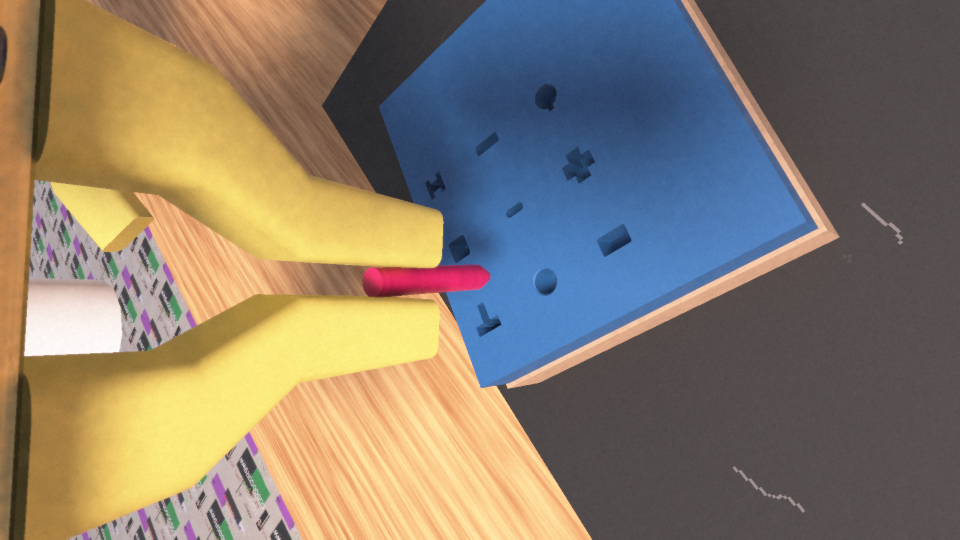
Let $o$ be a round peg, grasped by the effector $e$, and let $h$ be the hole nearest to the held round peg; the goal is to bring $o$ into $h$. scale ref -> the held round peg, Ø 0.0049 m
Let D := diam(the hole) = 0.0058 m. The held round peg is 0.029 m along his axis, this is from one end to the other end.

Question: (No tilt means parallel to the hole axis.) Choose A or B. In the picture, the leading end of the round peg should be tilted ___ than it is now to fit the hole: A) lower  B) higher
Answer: A
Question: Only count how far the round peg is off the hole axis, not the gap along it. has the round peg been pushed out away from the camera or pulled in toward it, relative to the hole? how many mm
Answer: pushed out away from the camera, 0.7 mm
